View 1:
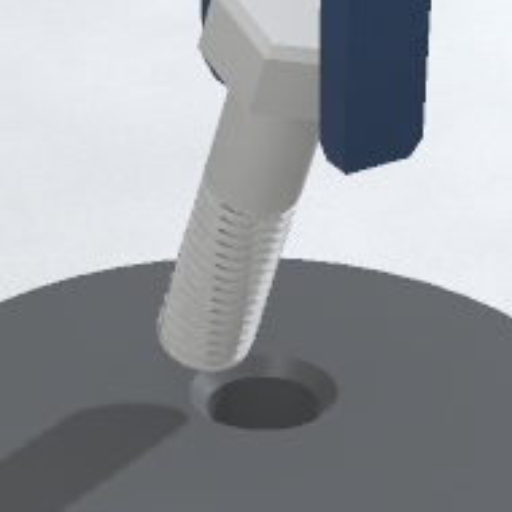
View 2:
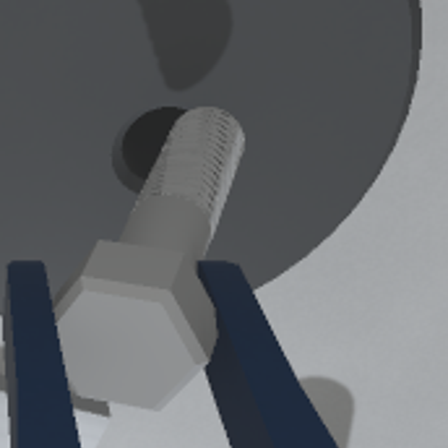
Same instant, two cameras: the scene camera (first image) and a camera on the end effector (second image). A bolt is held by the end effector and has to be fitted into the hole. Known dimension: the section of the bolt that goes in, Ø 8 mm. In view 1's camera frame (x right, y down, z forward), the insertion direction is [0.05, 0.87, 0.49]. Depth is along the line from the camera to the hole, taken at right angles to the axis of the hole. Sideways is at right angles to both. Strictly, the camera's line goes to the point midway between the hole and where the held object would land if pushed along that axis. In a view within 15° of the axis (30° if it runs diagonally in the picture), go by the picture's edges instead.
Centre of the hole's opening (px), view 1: (263,391)
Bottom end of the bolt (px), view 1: (203,337)
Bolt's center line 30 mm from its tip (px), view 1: (284,82)
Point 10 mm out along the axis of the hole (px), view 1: (263,285)
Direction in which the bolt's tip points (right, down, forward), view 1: [-0.13, 0.65, 0.75]
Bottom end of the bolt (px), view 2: (207,139)
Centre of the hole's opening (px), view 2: (165,150)
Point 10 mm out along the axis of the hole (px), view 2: (184,195)
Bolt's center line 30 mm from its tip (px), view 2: (143,290)
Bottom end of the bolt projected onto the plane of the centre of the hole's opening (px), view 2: (198,118)
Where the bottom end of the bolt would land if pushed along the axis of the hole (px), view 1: (203,388)
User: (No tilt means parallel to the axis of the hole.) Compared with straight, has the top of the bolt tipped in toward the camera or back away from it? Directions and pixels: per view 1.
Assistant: It has tipped 19 degrees in toward the camera.
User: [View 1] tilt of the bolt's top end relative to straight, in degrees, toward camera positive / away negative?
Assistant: +19°
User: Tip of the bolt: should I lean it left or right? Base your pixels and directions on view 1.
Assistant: Right.
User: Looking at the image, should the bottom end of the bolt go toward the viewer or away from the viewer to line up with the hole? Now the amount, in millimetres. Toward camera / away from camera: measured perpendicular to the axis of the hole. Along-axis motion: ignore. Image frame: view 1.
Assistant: Toward, 0.6 mm
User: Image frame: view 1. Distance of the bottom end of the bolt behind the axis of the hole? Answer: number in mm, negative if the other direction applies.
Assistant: 0.6
